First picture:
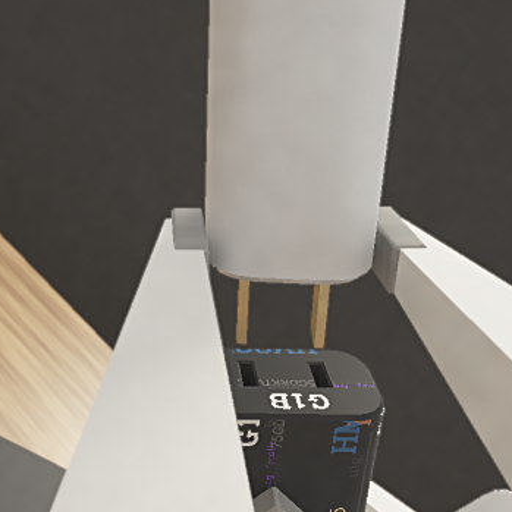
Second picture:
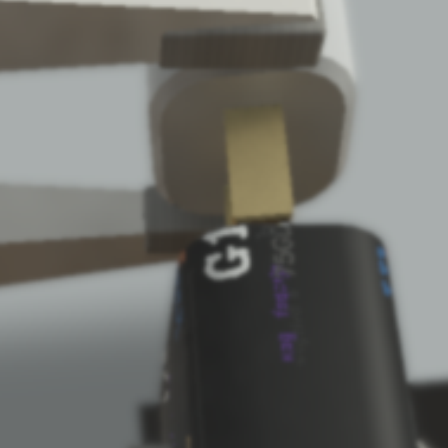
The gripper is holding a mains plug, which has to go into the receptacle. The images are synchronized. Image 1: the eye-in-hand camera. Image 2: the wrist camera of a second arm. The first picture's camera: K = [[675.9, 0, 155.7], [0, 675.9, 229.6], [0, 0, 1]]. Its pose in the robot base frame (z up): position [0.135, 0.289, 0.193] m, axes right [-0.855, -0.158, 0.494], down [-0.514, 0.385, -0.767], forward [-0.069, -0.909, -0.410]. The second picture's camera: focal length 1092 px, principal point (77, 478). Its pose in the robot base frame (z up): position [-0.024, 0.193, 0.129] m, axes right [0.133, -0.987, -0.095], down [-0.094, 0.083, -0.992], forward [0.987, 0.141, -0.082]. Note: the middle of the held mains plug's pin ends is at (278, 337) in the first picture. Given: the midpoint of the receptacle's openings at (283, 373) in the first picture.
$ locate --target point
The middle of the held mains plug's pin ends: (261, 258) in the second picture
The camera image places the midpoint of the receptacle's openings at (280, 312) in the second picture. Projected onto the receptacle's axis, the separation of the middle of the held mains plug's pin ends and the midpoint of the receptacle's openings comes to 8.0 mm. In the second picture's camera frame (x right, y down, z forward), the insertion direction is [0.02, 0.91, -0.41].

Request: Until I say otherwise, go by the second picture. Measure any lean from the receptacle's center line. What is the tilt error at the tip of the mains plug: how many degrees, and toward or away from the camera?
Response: 2° toward the camera
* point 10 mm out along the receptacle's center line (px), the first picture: (289, 324)
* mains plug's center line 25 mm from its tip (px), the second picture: (245, 89)
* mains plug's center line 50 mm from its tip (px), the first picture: (300, 35)
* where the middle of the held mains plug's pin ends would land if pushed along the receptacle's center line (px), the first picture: (274, 376)

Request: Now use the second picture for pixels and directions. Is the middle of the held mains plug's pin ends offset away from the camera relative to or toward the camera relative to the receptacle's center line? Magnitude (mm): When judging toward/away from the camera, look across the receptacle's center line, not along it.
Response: away, 1.5 mm
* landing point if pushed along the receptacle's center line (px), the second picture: (267, 321)

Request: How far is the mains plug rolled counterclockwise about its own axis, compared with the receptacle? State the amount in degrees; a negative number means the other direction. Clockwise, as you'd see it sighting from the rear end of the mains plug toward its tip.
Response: -7

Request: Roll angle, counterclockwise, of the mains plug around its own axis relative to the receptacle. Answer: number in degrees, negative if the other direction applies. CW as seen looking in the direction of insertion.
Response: -7

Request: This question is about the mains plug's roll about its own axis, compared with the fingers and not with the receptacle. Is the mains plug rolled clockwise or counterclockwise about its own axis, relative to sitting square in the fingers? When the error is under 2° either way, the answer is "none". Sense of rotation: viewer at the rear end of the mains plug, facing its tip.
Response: clockwise

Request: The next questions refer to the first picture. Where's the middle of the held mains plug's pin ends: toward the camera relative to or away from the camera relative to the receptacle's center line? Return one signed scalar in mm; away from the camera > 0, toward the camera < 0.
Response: -1.4

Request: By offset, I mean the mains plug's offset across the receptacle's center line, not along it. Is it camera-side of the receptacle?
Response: Yes.
